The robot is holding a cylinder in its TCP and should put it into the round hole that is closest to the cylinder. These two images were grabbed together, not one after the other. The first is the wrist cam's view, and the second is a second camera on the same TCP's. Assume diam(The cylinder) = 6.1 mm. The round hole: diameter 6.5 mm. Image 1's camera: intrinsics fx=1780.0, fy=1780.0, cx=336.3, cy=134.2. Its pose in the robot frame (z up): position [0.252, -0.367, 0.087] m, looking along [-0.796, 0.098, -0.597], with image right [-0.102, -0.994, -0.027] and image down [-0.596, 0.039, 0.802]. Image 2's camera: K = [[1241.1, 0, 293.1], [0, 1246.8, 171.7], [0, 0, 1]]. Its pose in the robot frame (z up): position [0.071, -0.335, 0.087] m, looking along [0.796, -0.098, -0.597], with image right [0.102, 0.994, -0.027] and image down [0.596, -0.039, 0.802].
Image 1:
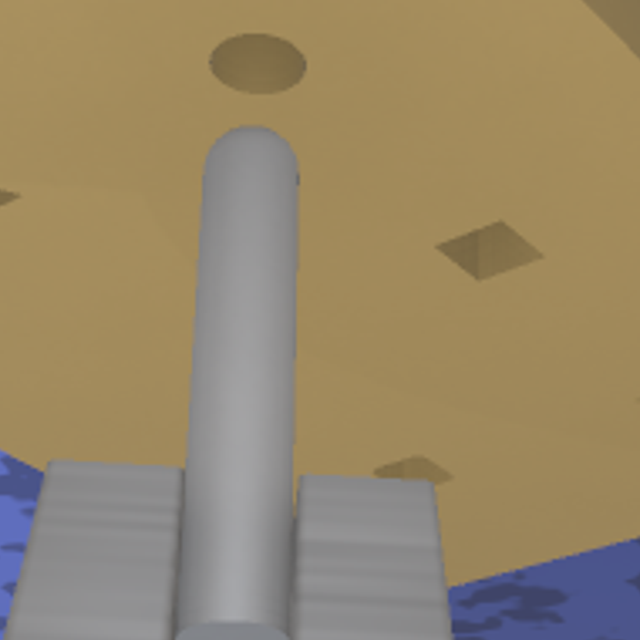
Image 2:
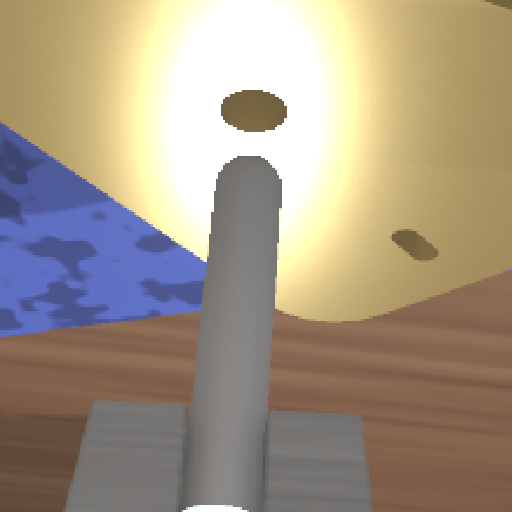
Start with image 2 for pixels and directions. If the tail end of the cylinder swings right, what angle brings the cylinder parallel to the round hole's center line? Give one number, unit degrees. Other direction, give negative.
1.4
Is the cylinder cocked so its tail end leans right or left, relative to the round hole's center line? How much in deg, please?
1.4° left
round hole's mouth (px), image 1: [257, 64]
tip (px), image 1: [252, 135]
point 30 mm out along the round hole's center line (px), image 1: [229, 475]
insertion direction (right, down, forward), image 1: [0.03, -0.80, 0.60]
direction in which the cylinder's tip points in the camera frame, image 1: [0.00, -0.80, 0.60]
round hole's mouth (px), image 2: [253, 111]
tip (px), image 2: [251, 161]
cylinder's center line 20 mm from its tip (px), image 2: [233, 355]
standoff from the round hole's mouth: 6 mm
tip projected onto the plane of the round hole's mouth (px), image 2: [254, 111]
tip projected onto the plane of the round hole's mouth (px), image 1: [257, 64]
